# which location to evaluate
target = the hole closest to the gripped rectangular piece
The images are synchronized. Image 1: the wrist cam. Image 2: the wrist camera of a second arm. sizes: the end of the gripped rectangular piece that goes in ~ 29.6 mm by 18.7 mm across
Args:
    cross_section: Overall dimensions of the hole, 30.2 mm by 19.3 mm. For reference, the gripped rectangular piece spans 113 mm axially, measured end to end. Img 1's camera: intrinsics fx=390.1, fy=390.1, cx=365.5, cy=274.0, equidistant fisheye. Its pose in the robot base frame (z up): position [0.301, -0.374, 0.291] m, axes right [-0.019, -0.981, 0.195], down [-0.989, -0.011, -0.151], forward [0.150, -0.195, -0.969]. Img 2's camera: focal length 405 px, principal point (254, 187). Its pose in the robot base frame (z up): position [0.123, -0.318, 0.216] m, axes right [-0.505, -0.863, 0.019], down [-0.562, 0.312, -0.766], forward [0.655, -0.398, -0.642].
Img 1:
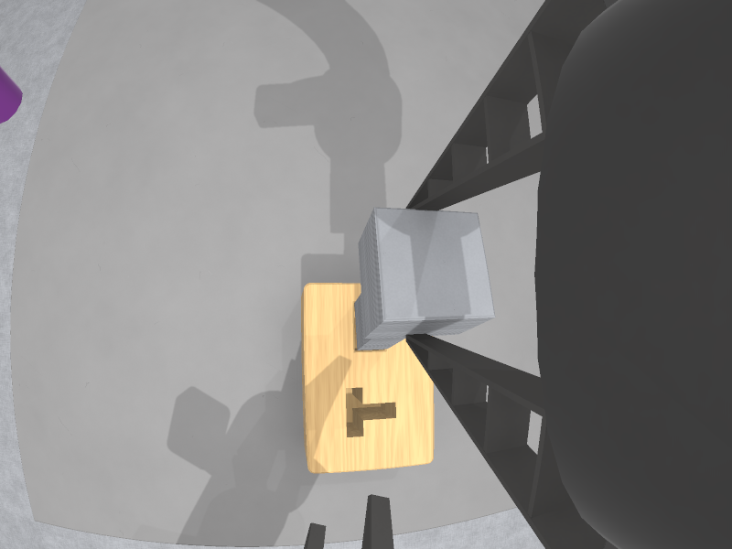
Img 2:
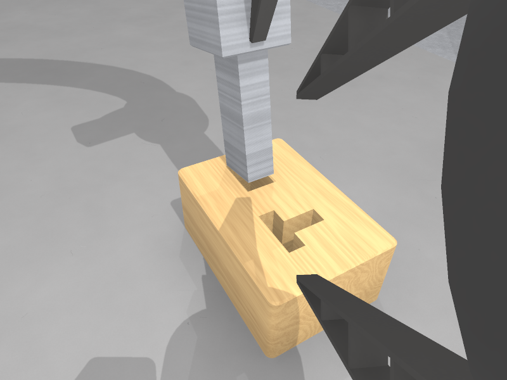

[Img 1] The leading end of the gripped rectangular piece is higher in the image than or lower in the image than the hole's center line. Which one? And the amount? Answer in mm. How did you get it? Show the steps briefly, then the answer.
Tip at (370, 326), hole at (369, 326)
Gap along the axis ≈ 2.8 mm
Pushed straight in, it lands at (369, 326)
Its miss has a component of 0.3 px up in the image
Scale that way ≈ 1.6 px/mm
Offset = 0.3 / 1.6 = 0.2 mm
=> 0.2 mm higher
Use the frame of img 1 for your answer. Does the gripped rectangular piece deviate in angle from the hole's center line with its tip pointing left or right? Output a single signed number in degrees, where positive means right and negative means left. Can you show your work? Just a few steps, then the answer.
Tip at (370, 326)
50 mm back along its center line: (391, 306)
If it were straight, that would be at (391, 323)
The difference has a component of 0.1 px right
At about 1.95 px/mm, that's 0.1 / 1.95 = 0.1 mm
Its rear end leans asin(0.1 / 50) = 0° that way
=> 0
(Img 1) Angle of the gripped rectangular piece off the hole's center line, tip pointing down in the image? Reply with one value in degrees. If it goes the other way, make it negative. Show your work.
Tip at (370, 326)
50 mm back along its center line: (391, 306)
If it were straight, that would be at (391, 323)
The difference has a component of 17.9 px up in the image
At about 2.01 px/mm, that's 17.9 / 2.01 = 8.9 mm
Its rear end leans asin(8.9 / 50) = 10° that way, so its tip points down in the image
=> 10
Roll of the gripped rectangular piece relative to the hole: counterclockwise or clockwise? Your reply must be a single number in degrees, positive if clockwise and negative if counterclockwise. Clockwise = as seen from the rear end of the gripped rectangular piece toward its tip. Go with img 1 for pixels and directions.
-1
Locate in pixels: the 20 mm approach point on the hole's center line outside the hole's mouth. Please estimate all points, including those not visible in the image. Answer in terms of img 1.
(376, 325)
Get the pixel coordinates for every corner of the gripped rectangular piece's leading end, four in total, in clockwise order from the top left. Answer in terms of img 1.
(354, 303), (383, 302), (387, 349), (357, 350)
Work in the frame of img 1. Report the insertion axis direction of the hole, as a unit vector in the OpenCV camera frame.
[-0.19, 0.15, 0.97]
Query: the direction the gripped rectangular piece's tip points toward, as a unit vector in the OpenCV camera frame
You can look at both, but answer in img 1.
[-0.19, 0.32, 0.93]
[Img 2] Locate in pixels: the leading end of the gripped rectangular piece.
(249, 169)
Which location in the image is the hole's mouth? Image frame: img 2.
(249, 172)
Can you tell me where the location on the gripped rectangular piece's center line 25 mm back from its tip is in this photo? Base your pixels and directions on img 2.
(246, 134)
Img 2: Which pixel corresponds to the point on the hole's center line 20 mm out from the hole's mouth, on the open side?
(250, 147)
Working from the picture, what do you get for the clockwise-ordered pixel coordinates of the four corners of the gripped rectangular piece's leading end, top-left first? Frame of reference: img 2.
(226, 165), (250, 157), (273, 173), (248, 182)
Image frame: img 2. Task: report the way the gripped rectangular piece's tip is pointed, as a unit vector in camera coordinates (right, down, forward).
[0.07, 0.85, 0.51]
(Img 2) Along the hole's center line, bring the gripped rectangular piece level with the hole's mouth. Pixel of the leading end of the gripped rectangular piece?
(249, 172)
